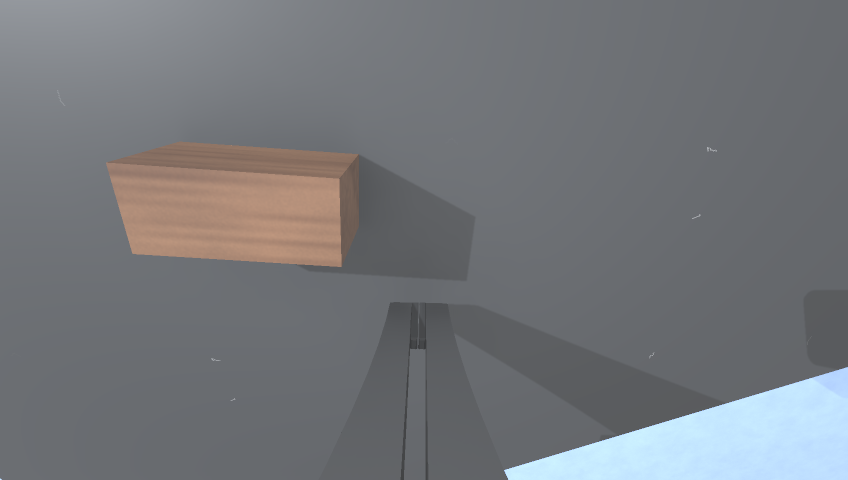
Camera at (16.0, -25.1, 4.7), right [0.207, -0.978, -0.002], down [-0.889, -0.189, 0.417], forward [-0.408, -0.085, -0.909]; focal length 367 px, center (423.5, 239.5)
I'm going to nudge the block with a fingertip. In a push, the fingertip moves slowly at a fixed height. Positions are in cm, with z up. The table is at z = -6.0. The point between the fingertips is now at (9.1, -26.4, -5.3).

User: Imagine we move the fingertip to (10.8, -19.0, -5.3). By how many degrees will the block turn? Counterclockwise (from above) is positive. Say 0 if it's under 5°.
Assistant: -12
